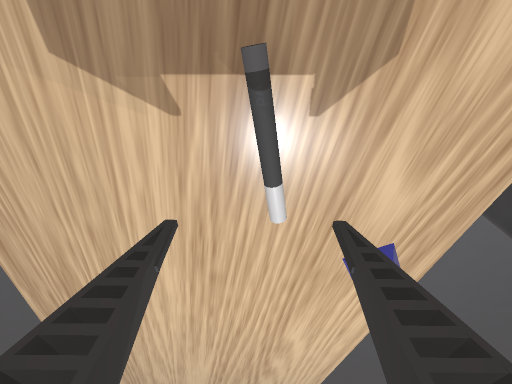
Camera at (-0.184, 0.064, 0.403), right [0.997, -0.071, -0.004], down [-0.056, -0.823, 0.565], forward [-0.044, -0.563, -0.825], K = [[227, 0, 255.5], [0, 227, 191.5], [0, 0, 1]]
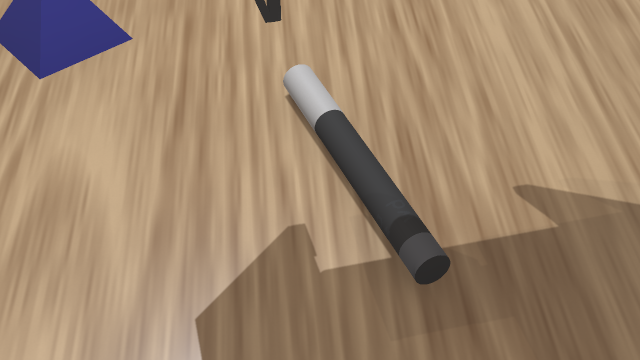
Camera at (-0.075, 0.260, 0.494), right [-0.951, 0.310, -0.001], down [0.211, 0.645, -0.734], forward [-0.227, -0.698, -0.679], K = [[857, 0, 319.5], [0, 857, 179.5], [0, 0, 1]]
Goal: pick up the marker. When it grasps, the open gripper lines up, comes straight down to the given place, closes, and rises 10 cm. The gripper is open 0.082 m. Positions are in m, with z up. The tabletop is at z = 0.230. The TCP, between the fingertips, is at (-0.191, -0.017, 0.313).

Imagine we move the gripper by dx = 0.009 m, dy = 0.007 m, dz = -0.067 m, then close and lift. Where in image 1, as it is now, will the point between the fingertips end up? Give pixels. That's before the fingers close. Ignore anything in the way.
(267, 155)

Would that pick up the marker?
No

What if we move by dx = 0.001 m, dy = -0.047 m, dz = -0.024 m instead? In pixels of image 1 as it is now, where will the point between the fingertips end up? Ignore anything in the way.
(261, 248)

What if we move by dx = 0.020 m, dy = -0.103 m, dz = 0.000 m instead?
(290, 319)
